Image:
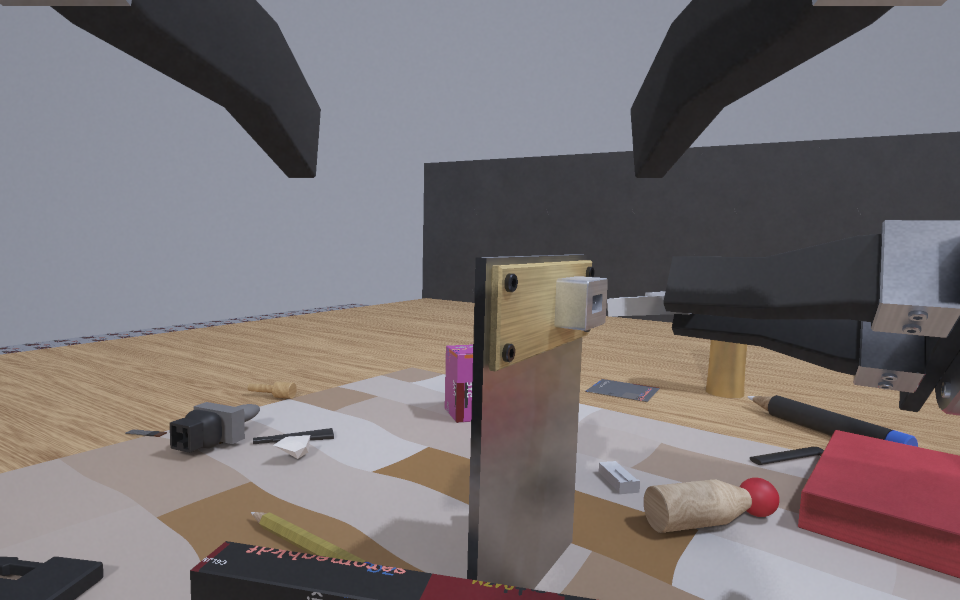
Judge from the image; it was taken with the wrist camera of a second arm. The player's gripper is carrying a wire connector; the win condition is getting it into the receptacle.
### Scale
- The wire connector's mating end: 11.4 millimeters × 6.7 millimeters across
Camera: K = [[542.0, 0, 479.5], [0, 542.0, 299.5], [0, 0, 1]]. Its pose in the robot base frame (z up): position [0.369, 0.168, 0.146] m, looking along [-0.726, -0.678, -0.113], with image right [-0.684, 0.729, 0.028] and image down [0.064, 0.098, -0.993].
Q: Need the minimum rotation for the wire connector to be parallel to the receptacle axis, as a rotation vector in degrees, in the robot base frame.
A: [-8, -2, 3]
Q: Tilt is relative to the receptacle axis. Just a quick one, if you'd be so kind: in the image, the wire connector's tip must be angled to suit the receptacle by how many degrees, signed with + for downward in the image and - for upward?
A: -7.5°
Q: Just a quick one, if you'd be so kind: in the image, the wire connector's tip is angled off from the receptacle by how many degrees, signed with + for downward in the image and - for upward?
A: +7.5°
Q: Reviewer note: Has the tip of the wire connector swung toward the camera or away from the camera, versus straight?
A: The tip has swung 3.6° away from the camera.
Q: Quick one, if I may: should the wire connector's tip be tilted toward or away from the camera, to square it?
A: Toward
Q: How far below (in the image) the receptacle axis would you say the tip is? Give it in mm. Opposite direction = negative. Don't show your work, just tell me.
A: 1
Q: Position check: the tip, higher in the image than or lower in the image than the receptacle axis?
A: lower
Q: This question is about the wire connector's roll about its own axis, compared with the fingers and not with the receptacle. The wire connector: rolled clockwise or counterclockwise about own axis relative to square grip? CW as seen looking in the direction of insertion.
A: counterclockwise
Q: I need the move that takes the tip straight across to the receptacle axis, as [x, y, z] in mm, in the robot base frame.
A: [-1.3, -0.3, 0.7]
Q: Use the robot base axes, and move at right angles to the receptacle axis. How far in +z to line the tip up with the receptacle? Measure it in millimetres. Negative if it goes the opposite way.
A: 1
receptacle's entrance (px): [597, 303]
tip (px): [612, 307]
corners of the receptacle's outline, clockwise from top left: [592, 295], [602, 293], [601, 310], [591, 313]
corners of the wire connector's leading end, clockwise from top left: [606, 299], [617, 297], [618, 314], [607, 316]
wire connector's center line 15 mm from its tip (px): [651, 305]
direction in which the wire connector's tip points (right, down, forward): [-0.83, 0.05, 0.56]
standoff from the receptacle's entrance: 7 mm
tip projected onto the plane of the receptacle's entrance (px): [596, 305]
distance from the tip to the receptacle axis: 1 mm
